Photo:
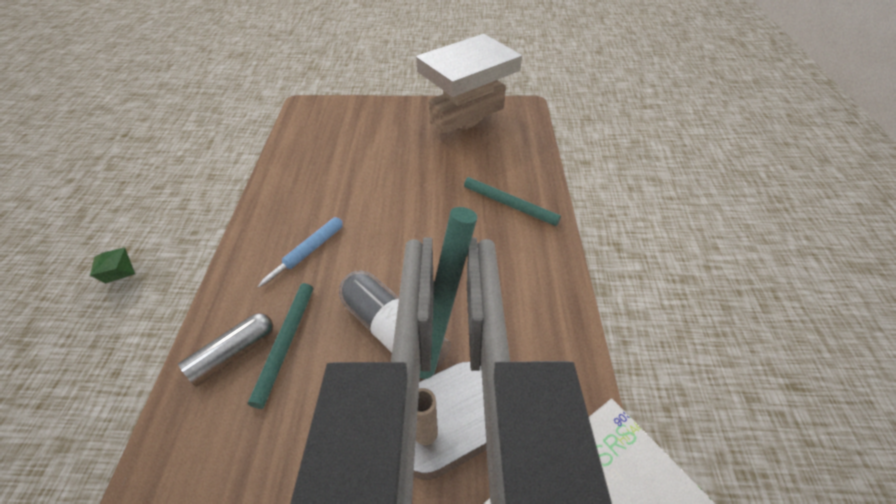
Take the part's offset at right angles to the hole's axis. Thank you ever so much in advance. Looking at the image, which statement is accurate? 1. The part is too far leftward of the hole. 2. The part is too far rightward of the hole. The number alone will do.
2
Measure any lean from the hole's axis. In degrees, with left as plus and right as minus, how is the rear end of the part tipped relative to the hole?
-12°
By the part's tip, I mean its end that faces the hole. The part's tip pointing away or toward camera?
toward
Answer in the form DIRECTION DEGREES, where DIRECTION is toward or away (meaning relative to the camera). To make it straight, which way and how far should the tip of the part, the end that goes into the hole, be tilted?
away 9
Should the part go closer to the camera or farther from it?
Closer
